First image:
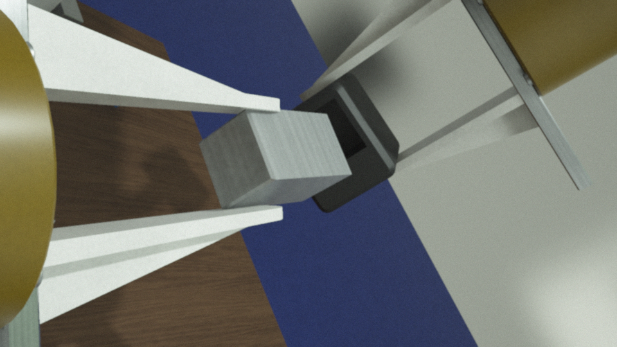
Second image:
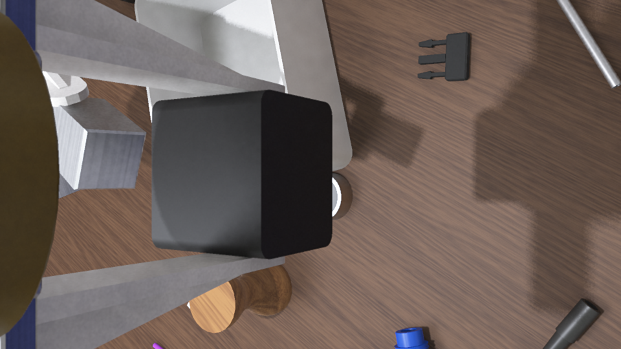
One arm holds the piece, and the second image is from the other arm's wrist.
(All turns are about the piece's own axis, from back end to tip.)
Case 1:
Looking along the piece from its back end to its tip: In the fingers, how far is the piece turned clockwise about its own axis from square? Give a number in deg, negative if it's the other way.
-25

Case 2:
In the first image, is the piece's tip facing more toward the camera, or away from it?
Away

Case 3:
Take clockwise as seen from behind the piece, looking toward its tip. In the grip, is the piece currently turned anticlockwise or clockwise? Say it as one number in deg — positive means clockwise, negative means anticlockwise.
-25

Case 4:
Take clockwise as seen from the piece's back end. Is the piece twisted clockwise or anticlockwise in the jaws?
Anticlockwise

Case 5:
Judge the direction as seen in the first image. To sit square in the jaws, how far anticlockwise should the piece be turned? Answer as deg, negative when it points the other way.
-25
